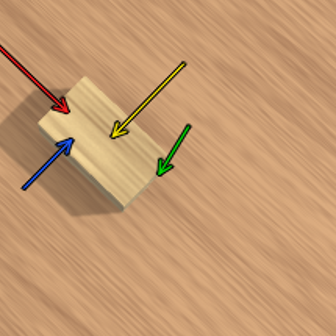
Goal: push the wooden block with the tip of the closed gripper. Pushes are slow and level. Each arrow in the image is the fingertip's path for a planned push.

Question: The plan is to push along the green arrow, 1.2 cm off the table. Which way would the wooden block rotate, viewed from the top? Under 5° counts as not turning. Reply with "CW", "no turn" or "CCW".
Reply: CW
